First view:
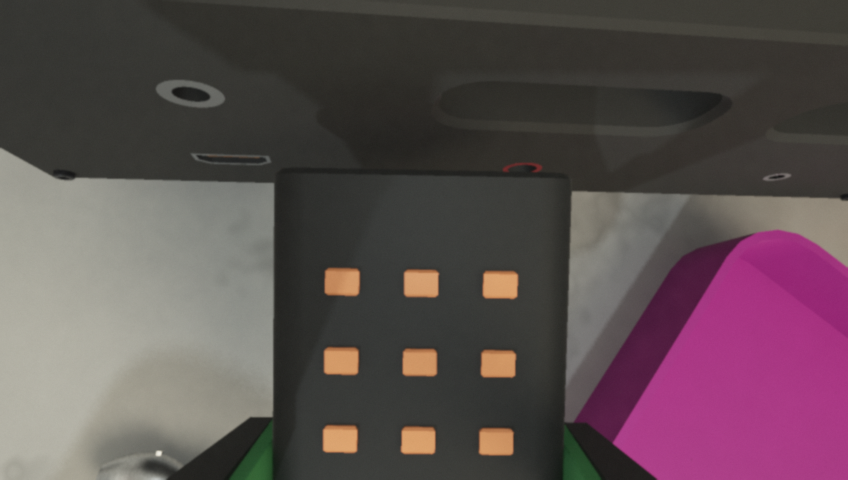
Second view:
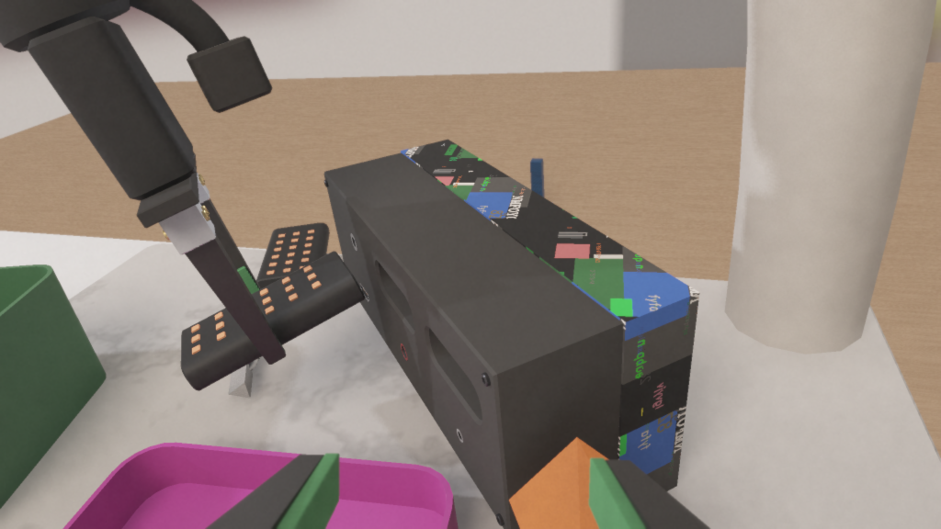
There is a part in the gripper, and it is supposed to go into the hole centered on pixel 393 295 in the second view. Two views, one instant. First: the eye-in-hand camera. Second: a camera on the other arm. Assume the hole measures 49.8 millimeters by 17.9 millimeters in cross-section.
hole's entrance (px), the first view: [579, 112]
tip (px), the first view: [423, 172]
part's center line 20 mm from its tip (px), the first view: [421, 295]
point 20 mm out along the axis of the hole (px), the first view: [586, 222]
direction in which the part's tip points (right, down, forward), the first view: [0.02, -1.00, -0.05]
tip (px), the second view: [349, 273]
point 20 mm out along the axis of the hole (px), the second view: [353, 308]
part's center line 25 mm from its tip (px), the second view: [304, 297]
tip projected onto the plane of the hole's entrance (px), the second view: [374, 265]
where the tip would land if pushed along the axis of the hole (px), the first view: [422, 98]
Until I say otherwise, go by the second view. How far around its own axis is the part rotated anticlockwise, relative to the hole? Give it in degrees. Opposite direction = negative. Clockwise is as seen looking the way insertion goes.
7
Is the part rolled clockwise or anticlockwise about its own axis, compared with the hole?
anticlockwise
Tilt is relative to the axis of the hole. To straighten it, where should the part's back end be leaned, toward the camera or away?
It should be leaned toward the camera.
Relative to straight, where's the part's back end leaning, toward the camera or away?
It's leaning away from the camera.
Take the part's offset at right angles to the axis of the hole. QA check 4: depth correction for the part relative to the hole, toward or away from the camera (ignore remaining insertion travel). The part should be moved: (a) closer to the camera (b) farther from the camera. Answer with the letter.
a
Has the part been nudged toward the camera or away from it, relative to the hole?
Away from it
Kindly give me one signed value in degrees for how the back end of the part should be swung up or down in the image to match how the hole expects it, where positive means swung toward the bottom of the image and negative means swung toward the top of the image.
-11°
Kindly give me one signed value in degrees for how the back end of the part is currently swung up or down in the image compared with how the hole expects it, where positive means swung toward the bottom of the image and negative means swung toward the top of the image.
+11°
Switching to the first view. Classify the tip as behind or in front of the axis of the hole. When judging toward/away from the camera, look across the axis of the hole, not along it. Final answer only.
in front
